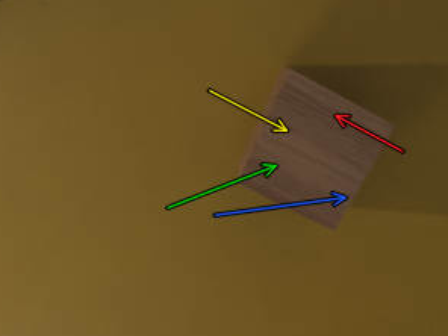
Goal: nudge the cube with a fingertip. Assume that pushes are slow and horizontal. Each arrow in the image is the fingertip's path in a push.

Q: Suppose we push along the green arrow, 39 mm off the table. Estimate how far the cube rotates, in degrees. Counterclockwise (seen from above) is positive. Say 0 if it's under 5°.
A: 0
